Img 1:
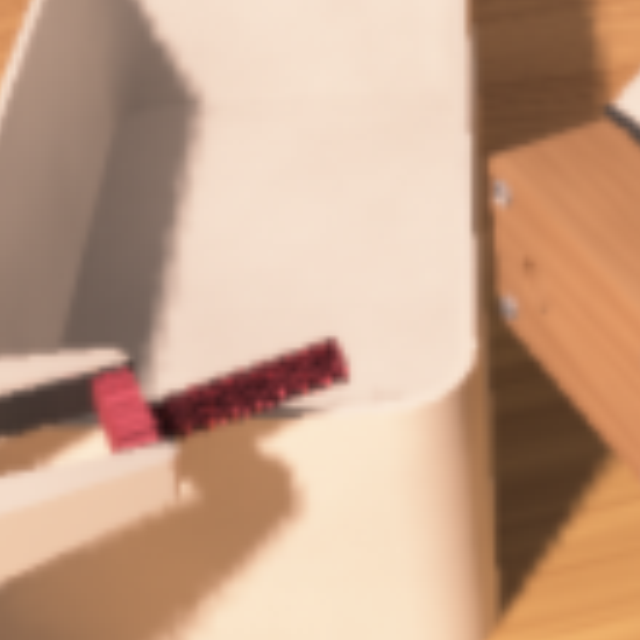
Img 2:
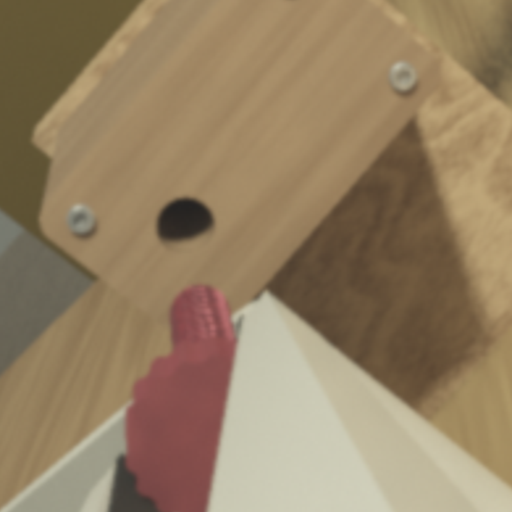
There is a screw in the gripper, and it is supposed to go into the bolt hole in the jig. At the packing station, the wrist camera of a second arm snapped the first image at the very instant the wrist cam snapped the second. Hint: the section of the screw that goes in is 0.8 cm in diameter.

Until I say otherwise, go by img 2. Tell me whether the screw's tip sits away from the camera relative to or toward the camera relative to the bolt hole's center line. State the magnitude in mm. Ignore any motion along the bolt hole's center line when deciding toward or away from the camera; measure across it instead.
Away, 1.1 mm
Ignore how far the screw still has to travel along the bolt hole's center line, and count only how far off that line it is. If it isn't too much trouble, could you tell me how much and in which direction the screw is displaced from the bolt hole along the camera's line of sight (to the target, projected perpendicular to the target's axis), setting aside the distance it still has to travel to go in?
1.1 mm away from the camera
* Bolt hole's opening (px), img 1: (535, 286)
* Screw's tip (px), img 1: (340, 359)
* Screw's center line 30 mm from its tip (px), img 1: (159, 422)
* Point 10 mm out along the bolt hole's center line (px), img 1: (479, 306)
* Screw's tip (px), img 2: (199, 311)
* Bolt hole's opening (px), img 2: (185, 225)
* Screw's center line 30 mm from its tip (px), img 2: (213, 410)
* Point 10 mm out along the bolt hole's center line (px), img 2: (188, 246)
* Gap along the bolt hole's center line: 34.0 mm
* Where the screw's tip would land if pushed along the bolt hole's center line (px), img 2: (188, 232)
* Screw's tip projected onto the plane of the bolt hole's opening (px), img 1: (534, 289)
